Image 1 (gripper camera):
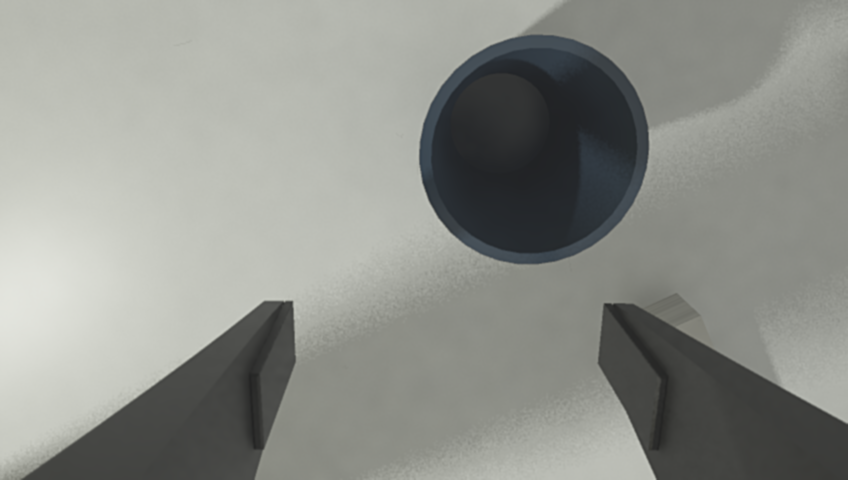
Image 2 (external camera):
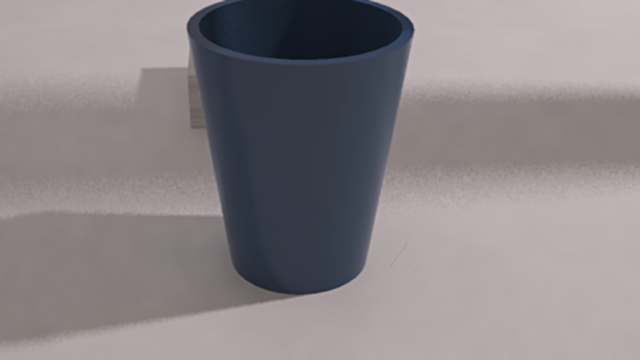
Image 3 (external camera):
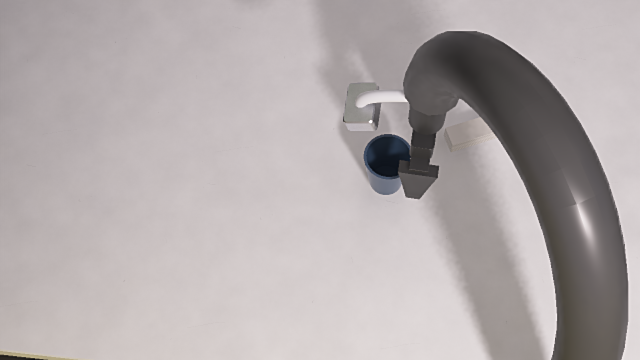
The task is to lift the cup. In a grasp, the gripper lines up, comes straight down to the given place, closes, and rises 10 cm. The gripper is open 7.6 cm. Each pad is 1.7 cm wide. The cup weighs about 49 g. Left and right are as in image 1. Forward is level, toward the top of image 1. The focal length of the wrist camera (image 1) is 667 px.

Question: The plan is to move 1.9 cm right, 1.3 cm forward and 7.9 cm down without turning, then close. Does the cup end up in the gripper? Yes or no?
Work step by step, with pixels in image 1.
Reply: Open fingertips: [382, 206] and [594, 208]
Their height above the table: 4.1 cm
Way in: clear.
The fingers overlap it by 4.1 cm from their tips.
Width at the pads: 5.6 cm
Once gripped, the pads press on it about 20° from head-on.
Weight: about 49 g
Center of mass: [512, 135], 2.5 cm horizontally from the middle of where it's gripped
The pads can hold that.
Answer: Yes

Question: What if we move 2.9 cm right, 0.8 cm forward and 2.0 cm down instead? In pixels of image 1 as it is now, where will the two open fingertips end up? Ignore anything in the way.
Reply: [412, 274] and [686, 277]

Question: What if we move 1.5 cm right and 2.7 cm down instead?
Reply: [361, 292] and [625, 294]

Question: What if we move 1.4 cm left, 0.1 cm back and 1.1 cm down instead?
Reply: [250, 317] and [537, 319]

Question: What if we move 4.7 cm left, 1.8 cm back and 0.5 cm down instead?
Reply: [120, 390] and [411, 391]
